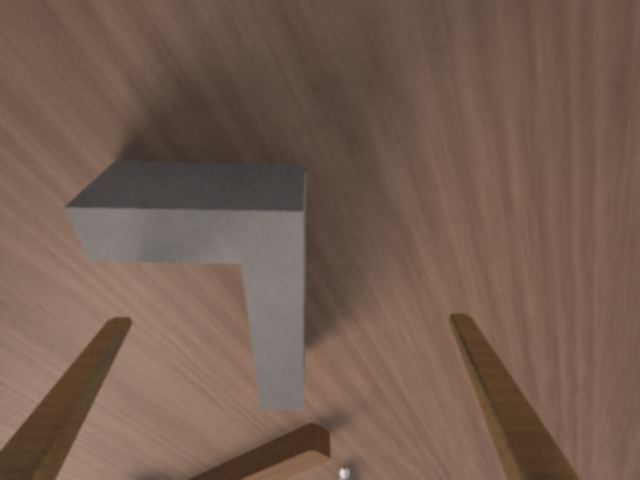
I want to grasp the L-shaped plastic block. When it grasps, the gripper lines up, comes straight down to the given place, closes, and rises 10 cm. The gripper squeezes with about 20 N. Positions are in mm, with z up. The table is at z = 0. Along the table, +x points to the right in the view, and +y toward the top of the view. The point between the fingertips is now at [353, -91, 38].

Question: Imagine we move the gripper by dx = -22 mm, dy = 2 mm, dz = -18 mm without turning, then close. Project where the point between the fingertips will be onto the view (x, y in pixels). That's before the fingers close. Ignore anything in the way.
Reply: [234, 279]

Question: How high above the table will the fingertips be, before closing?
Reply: 21 mm

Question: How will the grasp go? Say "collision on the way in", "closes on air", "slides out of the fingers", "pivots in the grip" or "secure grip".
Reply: secure grip
